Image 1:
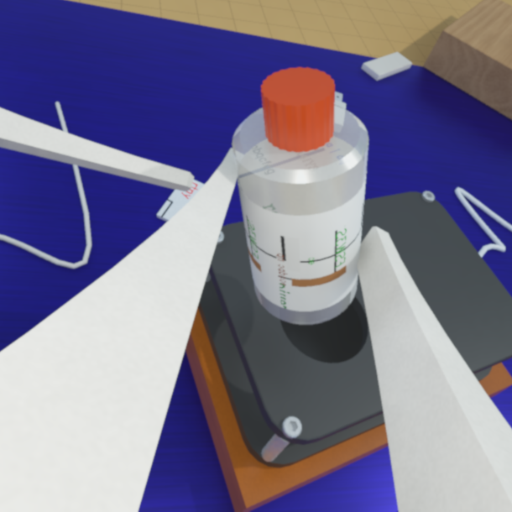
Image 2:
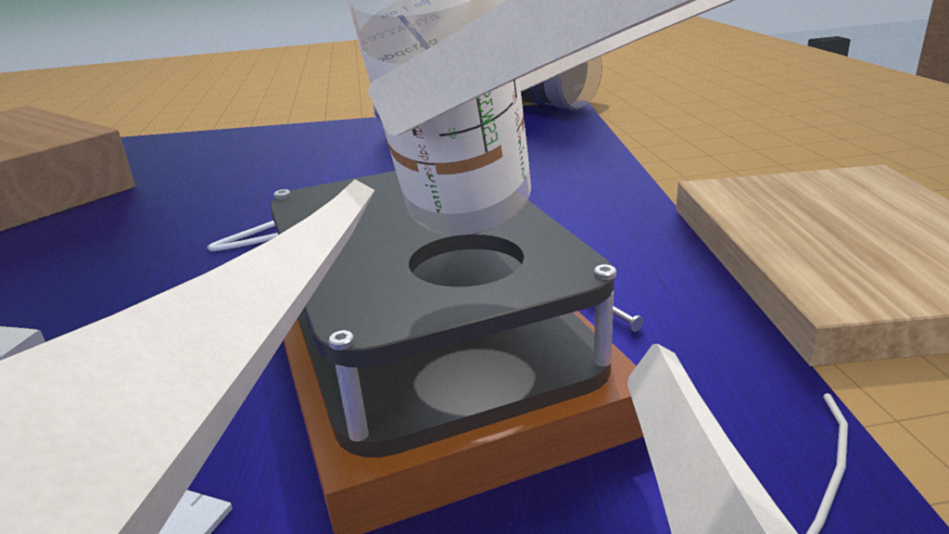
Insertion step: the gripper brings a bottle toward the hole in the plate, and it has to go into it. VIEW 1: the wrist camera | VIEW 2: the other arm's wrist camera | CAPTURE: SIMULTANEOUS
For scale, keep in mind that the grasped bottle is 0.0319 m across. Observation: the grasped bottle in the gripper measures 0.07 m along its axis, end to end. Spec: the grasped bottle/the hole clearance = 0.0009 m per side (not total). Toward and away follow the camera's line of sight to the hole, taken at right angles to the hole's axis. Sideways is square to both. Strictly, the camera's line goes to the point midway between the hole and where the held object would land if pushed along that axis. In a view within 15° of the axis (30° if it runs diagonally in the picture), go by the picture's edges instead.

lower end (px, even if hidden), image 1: (305, 283)
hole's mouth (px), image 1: (324, 317)
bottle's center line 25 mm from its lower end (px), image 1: (303, 229)
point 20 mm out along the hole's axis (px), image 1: (343, 288)
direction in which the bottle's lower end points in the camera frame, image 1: [0.06, 0.73, 0.68]
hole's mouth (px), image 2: (466, 258)
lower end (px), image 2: (469, 197)
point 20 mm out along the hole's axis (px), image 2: (461, 194)
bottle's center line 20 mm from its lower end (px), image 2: (456, 132)
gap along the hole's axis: 24.9 mm
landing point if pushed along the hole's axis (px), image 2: (475, 283)
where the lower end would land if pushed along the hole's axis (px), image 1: (284, 320)
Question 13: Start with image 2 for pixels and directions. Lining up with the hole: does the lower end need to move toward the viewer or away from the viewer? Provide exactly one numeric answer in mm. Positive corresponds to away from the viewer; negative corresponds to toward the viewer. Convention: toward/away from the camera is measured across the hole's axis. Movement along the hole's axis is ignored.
15.1
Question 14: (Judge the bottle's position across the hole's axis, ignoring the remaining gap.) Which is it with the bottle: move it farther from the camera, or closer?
Move it farther from the camera, 15.1 mm.
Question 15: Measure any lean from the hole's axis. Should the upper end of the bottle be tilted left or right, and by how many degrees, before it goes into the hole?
Right, 6 degrees
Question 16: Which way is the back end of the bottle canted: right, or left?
It's canted left.
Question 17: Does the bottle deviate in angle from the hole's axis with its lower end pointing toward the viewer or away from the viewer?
away
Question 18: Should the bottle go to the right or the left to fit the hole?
It should go to the left.
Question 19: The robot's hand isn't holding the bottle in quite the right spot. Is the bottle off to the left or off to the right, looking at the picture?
It's off to the right.
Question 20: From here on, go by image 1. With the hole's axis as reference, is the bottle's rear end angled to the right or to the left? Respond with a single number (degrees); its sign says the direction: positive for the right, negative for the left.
-18
